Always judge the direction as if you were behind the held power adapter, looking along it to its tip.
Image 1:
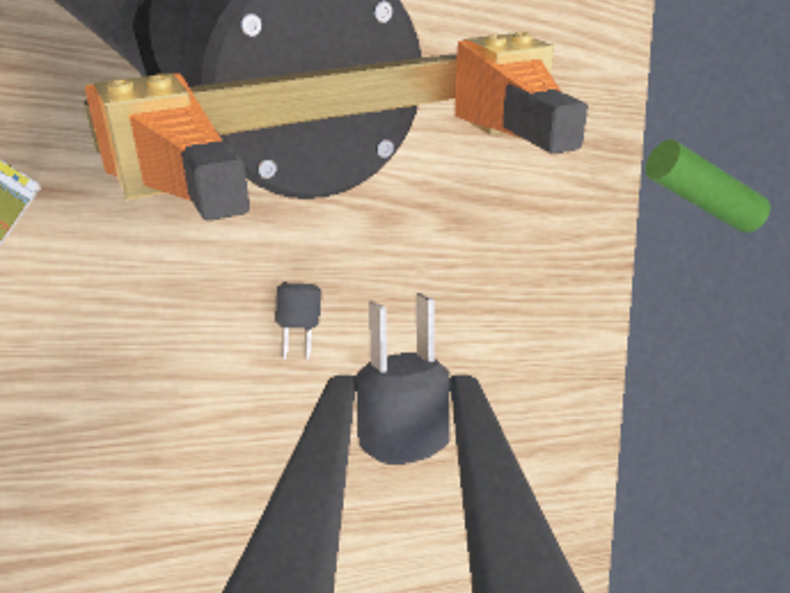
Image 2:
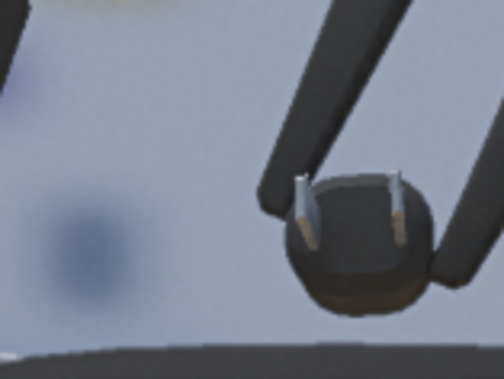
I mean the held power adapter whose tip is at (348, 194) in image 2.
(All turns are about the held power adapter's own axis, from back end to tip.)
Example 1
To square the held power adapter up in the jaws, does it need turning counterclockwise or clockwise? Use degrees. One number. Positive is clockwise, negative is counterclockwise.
-27
